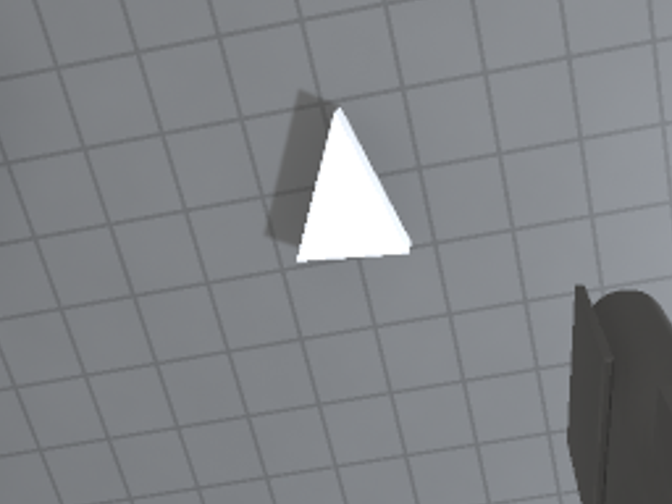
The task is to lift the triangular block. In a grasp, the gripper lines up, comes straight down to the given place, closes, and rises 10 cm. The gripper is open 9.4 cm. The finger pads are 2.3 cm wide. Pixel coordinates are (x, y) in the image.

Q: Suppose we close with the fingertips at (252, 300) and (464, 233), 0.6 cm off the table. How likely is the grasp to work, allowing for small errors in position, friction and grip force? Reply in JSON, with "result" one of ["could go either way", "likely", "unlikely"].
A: {"result": "could go either way"}
